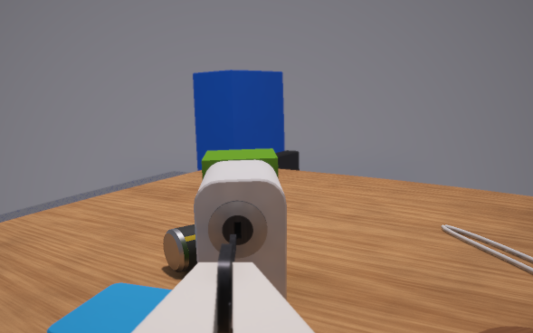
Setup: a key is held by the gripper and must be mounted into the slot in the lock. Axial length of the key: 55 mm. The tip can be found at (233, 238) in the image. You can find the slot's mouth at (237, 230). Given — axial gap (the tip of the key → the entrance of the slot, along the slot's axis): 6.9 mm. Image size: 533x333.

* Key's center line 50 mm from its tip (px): (224, 298)
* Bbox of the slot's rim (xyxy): [233, 221, 241, 238]
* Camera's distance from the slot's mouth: 18.4 cm
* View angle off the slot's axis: 17°
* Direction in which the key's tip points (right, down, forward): [0.06, -0.30, 0.95]
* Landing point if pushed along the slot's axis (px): (233, 233)
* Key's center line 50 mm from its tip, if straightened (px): (230, 293)
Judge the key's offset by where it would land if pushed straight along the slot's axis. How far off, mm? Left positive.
1.4 mm
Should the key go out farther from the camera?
No
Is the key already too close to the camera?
No
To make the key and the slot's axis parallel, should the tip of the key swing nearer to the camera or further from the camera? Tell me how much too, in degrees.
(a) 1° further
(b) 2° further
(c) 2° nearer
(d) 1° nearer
b
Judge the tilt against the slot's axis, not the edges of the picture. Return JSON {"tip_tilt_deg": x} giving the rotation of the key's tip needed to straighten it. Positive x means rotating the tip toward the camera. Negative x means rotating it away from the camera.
{"tip_tilt_deg": -2}
